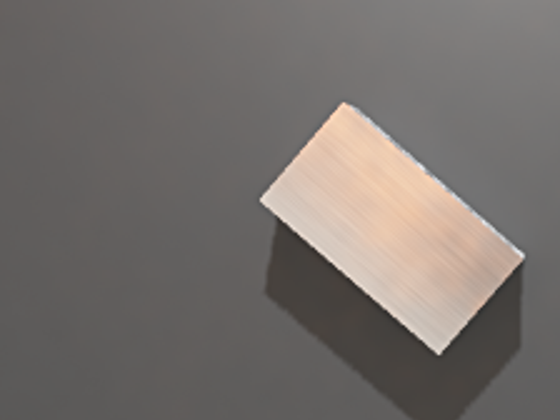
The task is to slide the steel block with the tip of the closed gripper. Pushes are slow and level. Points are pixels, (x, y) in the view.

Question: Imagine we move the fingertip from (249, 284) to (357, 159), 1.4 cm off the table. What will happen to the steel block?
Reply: It slides, and turns clockwise by about 50° (seen from above).
